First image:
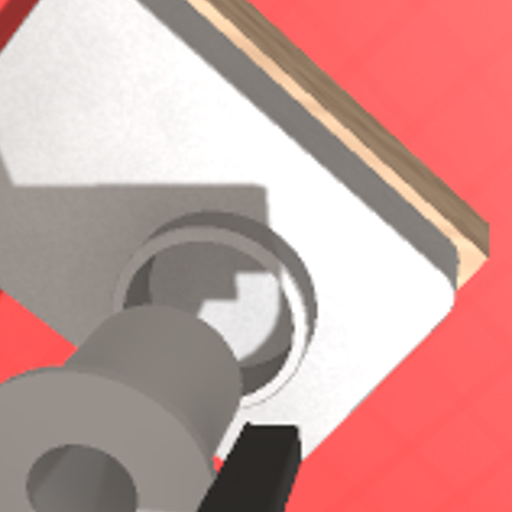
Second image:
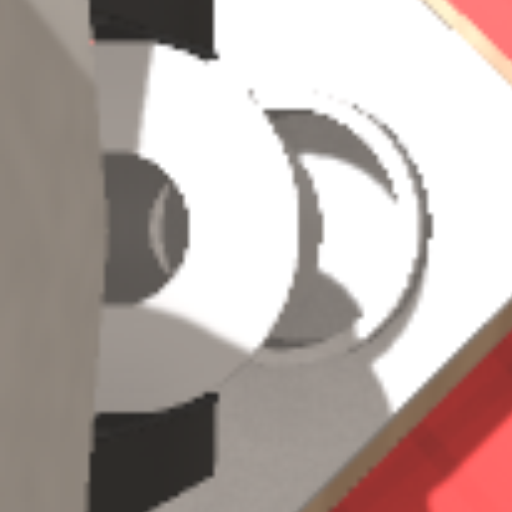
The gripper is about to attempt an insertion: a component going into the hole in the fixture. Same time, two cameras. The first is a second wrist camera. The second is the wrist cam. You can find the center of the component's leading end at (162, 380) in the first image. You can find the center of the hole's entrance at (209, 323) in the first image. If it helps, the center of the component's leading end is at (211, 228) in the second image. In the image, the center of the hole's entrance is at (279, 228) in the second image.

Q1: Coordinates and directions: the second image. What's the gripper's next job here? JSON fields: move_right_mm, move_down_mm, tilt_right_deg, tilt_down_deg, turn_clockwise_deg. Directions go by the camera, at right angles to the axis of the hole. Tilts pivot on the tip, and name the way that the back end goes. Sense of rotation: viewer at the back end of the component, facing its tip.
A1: {"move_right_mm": 1.4, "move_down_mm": 0.0, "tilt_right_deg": 0, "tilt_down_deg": 0, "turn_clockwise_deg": 0}
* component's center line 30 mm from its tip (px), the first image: (88, 484)
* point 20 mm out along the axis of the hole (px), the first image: (175, 372)
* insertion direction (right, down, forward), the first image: [-0.01, -0.42, 0.91]
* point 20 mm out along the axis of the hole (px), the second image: (239, 228)
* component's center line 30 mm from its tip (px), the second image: (122, 229)
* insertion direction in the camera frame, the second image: [0.25, -0.08, 0.96]
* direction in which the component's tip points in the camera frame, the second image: [0.25, -0.08, 0.96]
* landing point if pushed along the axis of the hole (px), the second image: (266, 228)
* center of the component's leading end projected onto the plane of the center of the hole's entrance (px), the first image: (208, 314)
